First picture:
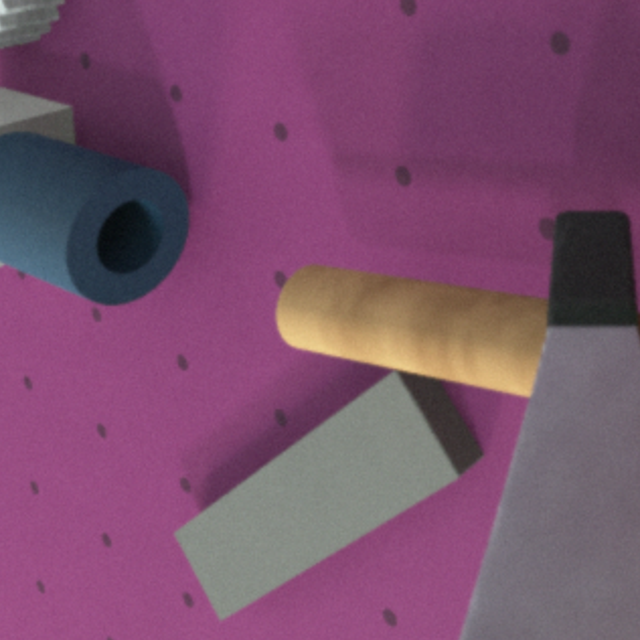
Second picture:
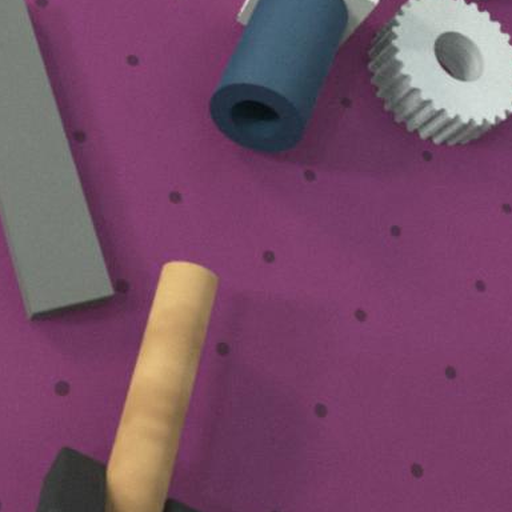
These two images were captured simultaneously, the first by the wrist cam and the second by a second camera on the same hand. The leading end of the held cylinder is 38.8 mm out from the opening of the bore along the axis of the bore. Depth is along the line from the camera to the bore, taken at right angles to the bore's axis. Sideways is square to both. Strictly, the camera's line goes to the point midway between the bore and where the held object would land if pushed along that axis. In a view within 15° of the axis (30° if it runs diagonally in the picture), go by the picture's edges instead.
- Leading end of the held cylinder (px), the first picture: [308, 305]
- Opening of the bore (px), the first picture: [131, 236]
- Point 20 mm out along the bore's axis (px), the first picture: [220, 269]
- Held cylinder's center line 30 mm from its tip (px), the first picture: [491, 338]
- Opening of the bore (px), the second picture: [255, 119]
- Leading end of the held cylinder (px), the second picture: [190, 275]
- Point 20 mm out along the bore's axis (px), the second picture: [222, 196]
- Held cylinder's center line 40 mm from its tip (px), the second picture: [133, 494]
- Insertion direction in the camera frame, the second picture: [0.40, -0.83, 0.38]
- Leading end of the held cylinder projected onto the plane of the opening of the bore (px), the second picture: [259, 117]
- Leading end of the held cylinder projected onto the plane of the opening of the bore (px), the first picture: [123, 237]
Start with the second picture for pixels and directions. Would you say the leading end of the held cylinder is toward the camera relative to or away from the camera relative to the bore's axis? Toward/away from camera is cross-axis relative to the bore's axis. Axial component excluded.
Toward
